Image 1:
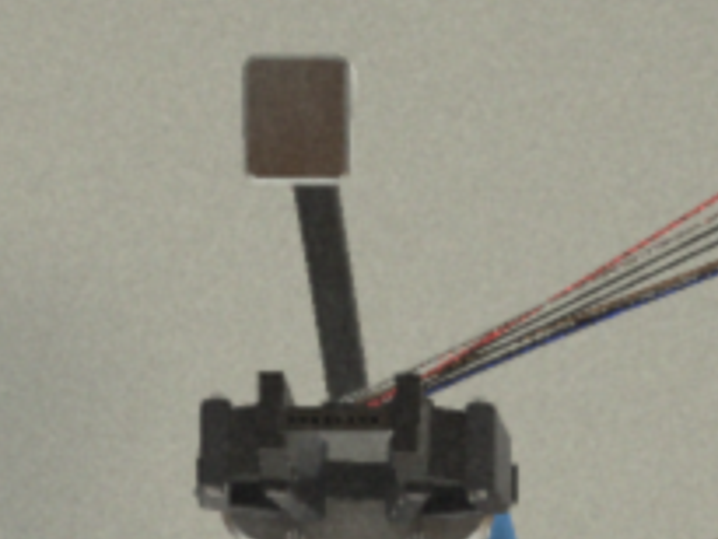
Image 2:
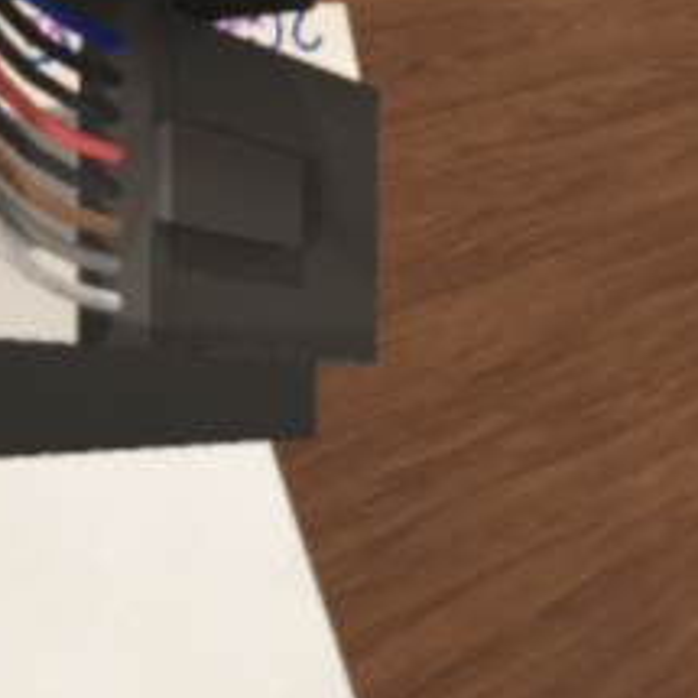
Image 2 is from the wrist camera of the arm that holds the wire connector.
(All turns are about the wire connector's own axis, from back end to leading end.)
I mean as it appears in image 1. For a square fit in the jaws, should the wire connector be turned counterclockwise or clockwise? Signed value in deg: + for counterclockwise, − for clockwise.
-1
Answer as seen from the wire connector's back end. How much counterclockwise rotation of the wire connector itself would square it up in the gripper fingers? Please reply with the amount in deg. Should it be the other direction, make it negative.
+1
